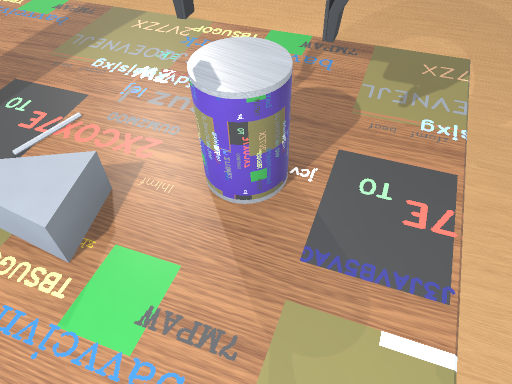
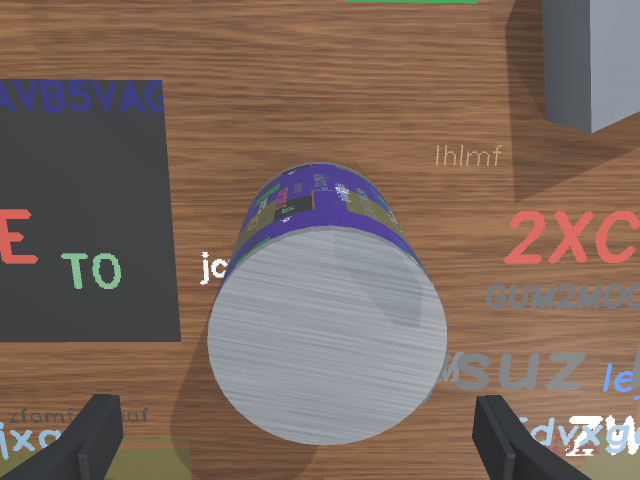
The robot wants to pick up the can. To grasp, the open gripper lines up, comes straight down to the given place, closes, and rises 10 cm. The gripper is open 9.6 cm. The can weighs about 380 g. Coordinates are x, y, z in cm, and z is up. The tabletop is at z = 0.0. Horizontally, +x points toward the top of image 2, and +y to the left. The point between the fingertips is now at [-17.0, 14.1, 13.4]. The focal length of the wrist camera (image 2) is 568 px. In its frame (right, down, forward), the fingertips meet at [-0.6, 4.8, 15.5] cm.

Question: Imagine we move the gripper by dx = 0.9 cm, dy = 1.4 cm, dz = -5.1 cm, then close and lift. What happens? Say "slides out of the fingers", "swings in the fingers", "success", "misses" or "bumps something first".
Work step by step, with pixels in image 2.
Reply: Open fingertips: [122, 305] and [395, 307]
Their height above the table: 8.3 cm
Way in: a finger hits the can at [416, 326].
Answer: bumps something first

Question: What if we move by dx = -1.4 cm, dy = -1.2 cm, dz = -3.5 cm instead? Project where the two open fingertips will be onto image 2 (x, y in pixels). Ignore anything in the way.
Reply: [195, 387] and [477, 388]

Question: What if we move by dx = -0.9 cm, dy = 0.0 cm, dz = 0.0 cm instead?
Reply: [125, 442] and [471, 442]

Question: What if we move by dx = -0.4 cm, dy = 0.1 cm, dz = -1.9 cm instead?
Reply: [140, 387] and [453, 388]

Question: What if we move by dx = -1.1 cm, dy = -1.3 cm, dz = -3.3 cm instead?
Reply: [196, 383] and [482, 384]

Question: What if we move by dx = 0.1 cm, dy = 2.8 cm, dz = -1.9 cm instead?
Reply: [45, 375] and [364, 376]

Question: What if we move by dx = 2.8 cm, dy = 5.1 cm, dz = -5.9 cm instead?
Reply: [16, 248] and [290, 251]
